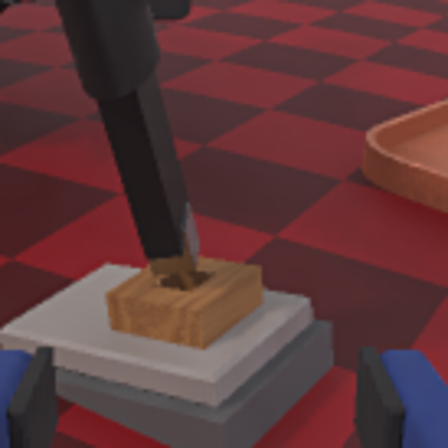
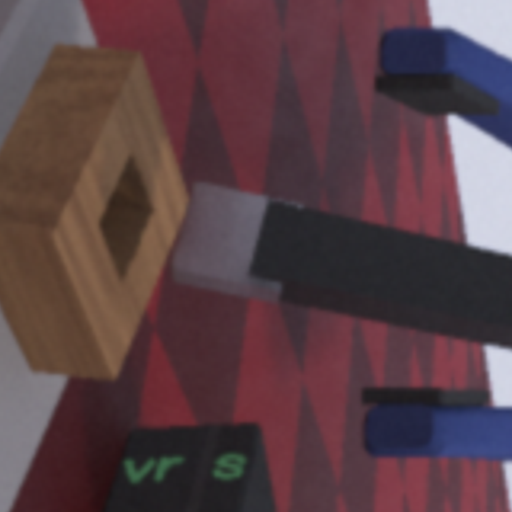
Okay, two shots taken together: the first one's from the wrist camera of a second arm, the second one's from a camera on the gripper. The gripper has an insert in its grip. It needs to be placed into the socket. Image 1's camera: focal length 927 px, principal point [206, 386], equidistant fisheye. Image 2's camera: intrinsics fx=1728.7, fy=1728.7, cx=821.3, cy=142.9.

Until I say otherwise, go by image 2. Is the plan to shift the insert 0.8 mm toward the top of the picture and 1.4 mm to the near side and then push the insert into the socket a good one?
Not yet. Tilt the insert's back end 7 degrees toward the top of the picture and 17 degrees to the near side, pivoting on its leading end. Roll it 26 degrees clockwise, as seen from its back end. Then make that move, and push it straight in.
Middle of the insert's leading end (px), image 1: [177, 260]
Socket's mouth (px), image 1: [183, 279]
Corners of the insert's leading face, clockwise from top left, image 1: [159, 249], [199, 244], [195, 271], [154, 275]
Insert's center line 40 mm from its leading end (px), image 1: [123, 71]
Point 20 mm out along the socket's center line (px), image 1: [172, 178]
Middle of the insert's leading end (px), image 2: [182, 231]
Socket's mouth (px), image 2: [127, 216]
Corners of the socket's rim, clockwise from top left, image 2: [132, 151], [153, 210], [122, 282], [99, 223]
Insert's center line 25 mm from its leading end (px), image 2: [453, 291]
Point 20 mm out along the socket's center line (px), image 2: [347, 238]
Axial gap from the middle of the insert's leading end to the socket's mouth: 4.6 mm
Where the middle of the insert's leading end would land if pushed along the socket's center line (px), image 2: [132, 226]
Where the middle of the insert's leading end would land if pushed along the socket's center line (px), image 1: [179, 282]

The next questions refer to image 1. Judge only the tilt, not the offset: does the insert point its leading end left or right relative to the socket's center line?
Right

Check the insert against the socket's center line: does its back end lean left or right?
Left

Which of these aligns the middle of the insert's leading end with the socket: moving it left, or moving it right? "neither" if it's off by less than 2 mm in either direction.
neither

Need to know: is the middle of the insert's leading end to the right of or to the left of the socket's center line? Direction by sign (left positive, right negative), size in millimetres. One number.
0.8
